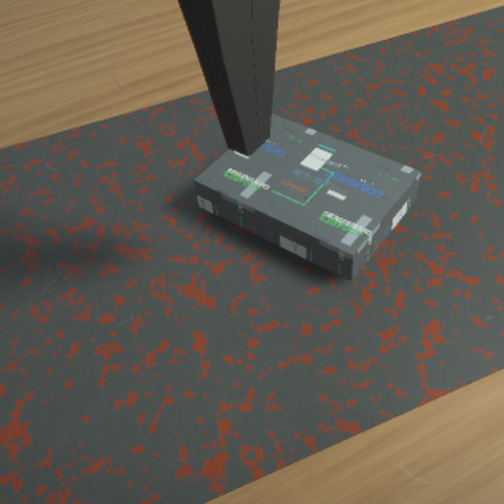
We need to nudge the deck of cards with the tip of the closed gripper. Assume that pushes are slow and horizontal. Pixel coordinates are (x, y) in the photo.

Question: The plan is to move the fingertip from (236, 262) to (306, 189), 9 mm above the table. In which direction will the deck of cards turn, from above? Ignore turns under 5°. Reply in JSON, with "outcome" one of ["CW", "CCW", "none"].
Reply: {"outcome": "none"}
